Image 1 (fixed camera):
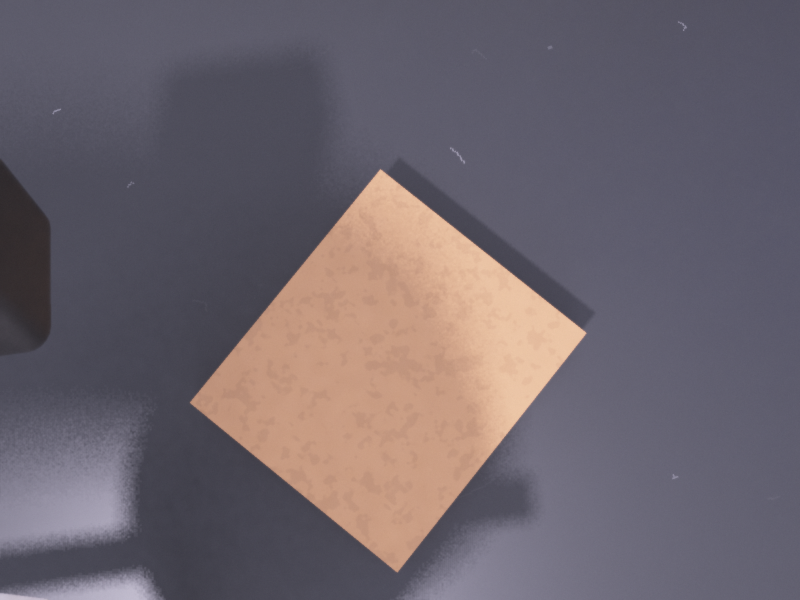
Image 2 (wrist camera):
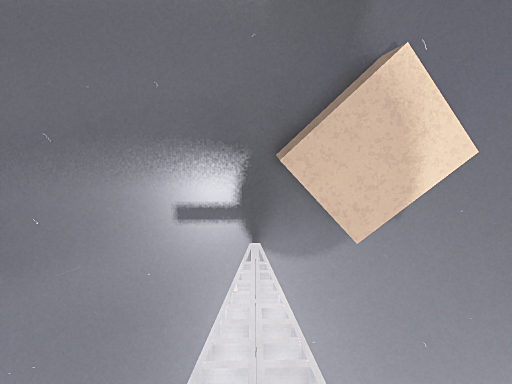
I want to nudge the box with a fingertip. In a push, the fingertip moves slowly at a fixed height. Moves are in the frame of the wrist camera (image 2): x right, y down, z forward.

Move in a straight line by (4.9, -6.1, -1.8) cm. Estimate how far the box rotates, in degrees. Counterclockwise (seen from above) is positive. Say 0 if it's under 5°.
-15

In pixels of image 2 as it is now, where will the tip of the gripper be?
(336, 154)

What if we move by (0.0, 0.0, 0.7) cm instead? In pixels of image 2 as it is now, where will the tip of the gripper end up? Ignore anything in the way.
(255, 246)

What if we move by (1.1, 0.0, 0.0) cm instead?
(271, 249)

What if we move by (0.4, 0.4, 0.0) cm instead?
(260, 255)

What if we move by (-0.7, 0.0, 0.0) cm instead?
(245, 249)
